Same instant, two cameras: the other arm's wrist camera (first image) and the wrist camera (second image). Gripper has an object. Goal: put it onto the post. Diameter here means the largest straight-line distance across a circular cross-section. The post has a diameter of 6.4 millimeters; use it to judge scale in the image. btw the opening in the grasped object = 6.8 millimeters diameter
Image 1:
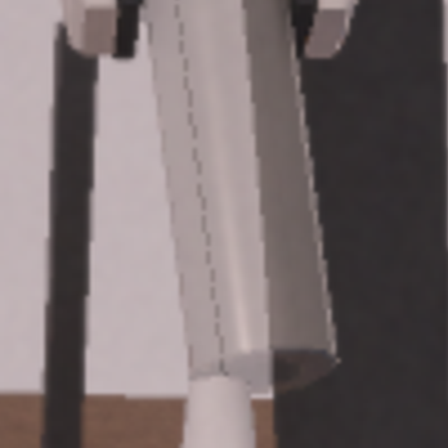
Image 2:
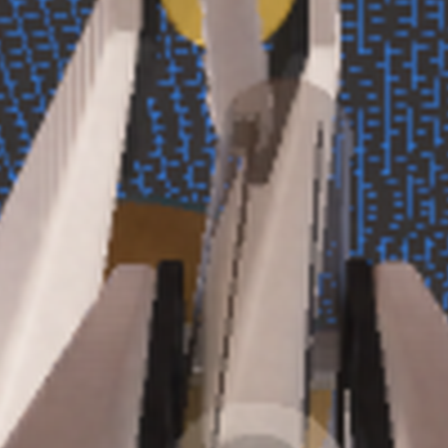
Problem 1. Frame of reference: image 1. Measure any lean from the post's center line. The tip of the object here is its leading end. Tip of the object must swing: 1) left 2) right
1
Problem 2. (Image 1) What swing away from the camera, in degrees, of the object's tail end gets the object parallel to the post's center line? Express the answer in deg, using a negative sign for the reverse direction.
-2.3
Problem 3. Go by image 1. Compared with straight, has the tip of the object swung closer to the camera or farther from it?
closer
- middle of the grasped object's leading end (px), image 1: [264, 374]
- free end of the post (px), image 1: [219, 384]
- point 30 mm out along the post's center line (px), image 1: [219, 30]
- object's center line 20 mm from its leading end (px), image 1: [234, 144]
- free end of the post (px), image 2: [243, 134]
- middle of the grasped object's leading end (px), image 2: [285, 135]
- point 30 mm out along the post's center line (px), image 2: [265, 326]
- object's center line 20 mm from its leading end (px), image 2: [276, 245]
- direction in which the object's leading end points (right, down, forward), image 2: [0.00, -0.50, 0.87]
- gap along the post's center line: 1 mm
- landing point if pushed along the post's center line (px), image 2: [284, 128]
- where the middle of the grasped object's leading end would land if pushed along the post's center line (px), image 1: [264, 387]
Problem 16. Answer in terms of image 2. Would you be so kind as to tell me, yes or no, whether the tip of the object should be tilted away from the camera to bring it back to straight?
No
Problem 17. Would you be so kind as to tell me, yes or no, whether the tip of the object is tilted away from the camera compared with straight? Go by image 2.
Yes
